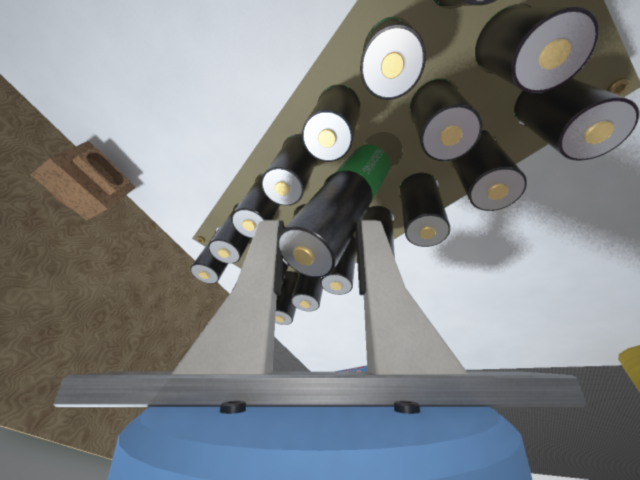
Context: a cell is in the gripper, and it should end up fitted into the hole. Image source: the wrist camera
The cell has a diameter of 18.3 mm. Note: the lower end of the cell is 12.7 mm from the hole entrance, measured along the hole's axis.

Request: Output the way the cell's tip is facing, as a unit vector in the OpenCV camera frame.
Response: [0.41, -0.59, 0.70]
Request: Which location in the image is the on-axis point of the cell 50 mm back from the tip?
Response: (325, 225)
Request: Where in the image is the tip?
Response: (369, 164)
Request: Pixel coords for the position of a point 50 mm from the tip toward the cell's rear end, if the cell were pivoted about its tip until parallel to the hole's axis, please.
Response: (364, 235)
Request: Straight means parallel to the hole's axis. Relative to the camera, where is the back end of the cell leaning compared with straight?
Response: Toward the camera
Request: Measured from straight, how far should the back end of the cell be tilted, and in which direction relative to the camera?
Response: 3°, away from the camera
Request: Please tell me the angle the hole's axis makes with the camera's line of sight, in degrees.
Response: 23°
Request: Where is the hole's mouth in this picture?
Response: (381, 152)
